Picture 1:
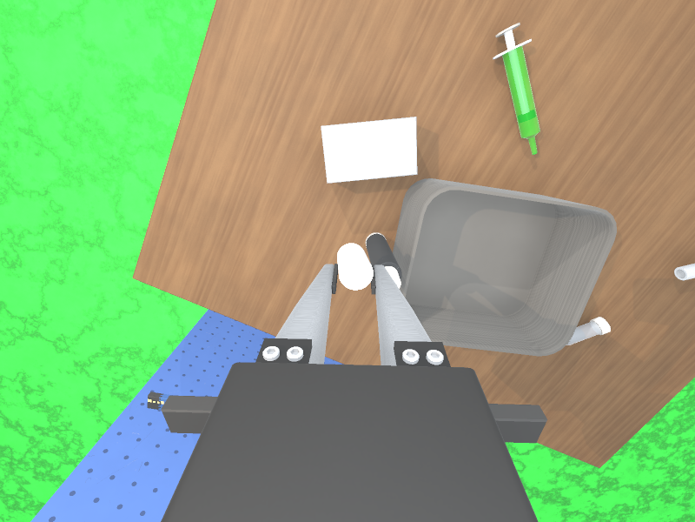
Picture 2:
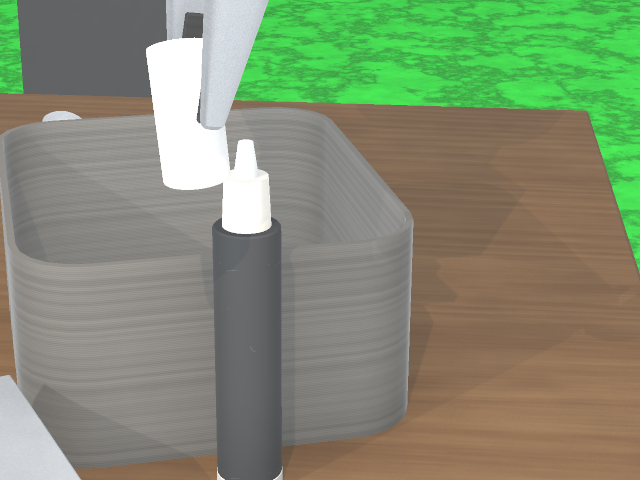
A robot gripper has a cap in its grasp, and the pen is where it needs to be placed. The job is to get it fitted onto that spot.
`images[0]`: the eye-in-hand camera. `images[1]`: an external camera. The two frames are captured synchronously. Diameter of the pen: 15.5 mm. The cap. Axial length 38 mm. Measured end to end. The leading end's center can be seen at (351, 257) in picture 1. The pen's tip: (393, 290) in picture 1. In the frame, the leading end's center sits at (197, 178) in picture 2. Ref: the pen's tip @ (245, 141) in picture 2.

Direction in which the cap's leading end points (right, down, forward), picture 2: [0.09, 0.93, 0.36]
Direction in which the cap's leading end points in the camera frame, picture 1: [-0.06, -0.25, 0.97]

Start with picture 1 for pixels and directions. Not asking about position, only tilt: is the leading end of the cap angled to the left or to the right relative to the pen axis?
Left

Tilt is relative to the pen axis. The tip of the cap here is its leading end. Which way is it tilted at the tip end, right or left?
left
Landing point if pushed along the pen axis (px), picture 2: (197, 182)
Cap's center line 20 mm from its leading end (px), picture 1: (353, 264)
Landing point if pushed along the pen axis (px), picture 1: (351, 256)
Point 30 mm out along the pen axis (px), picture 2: (244, 46)
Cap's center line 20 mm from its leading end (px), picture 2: (188, 110)

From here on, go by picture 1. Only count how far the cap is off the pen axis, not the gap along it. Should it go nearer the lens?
No

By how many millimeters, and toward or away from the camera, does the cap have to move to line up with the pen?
31.9 mm away from the camera.
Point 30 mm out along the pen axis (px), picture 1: (401, 310)
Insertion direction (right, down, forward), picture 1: [-0.02, -0.33, 0.94]

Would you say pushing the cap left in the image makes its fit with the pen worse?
Yes

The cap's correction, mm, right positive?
22.4 mm

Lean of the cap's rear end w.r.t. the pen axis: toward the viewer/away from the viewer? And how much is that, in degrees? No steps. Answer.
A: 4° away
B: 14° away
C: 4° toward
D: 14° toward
C

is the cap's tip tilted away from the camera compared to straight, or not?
yes
